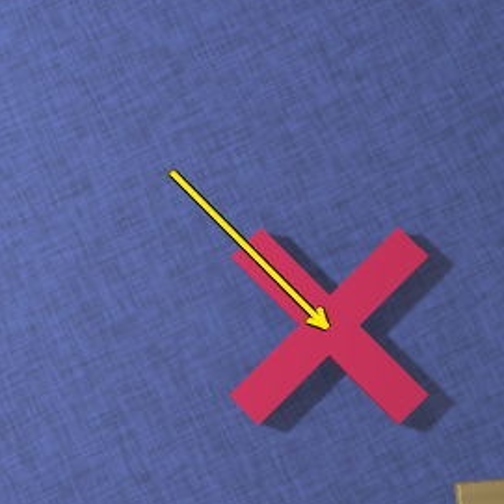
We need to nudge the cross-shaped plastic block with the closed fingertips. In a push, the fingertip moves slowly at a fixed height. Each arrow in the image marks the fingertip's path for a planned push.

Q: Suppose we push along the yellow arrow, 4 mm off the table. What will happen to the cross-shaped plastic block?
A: It slides along with almost no turn.
